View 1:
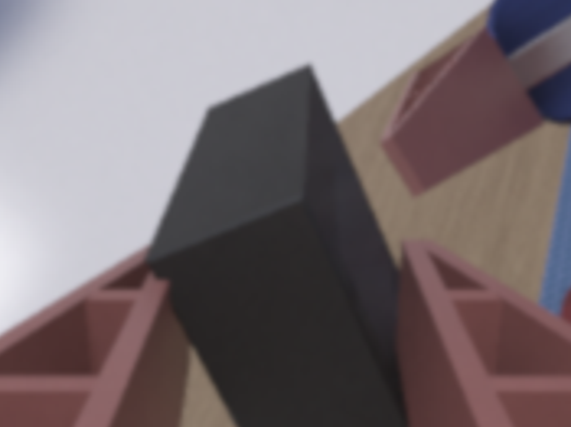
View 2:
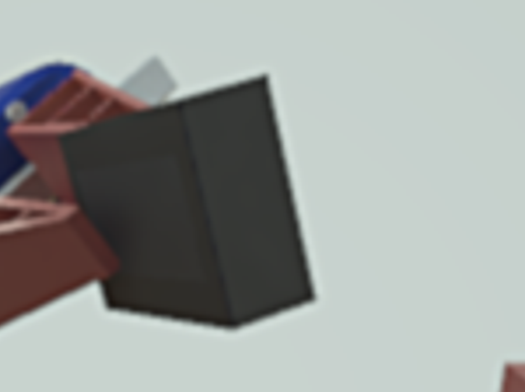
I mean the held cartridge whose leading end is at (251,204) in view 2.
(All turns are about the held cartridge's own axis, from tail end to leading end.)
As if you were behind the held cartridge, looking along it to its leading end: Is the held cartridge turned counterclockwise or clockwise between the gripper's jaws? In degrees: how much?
24° counterclockwise
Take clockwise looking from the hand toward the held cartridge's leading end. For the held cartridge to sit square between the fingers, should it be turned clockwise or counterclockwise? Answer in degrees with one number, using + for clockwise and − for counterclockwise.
24
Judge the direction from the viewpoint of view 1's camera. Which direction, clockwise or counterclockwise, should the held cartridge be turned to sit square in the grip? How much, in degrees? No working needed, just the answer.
24° clockwise
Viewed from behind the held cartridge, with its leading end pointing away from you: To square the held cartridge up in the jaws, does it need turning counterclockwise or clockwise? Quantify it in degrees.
24° clockwise
